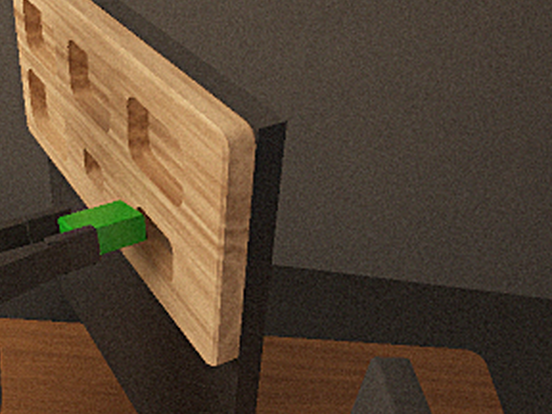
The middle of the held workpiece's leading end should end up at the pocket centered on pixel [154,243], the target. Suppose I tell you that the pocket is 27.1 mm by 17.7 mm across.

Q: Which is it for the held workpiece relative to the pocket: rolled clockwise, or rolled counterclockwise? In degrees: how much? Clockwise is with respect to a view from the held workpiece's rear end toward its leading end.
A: Counterclockwise, 16°
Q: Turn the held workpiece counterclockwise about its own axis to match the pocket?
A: No
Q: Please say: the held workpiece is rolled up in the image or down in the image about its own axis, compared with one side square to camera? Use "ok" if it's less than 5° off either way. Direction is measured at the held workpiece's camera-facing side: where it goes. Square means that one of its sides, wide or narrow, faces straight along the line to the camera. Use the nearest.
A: Down
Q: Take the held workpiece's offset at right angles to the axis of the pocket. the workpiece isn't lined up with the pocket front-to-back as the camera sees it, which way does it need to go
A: forward, toward the camera
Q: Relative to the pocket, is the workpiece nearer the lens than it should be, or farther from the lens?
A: Farther
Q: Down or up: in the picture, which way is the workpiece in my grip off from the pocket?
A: up
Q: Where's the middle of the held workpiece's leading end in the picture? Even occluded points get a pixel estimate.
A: (134, 218)
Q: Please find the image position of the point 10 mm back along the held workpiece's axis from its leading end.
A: (109, 226)
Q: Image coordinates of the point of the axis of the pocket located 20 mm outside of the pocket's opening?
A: (100, 260)
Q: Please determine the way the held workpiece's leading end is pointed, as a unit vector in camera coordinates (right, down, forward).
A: [0.91, -0.27, 0.32]
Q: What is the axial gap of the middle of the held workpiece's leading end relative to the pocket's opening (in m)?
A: 0.0002 m
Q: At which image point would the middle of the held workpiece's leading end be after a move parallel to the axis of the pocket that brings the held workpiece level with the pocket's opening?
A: (135, 218)
